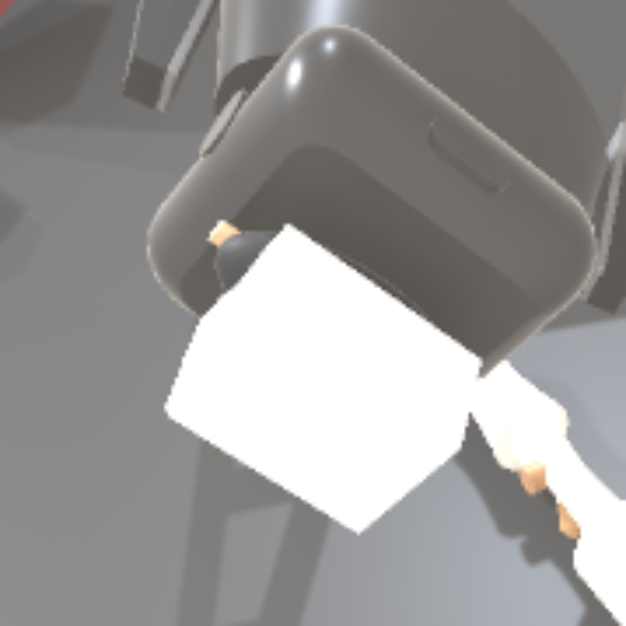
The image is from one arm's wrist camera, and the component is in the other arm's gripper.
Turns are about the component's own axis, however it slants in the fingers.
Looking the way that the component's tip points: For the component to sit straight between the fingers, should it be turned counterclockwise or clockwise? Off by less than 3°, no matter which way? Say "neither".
Clockwise
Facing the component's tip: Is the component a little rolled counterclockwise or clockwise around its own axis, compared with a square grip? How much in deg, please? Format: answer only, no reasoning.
Clockwise, 15°
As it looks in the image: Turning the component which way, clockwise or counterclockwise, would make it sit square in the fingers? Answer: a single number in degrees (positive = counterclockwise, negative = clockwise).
15
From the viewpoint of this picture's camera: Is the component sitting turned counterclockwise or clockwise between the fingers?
Clockwise
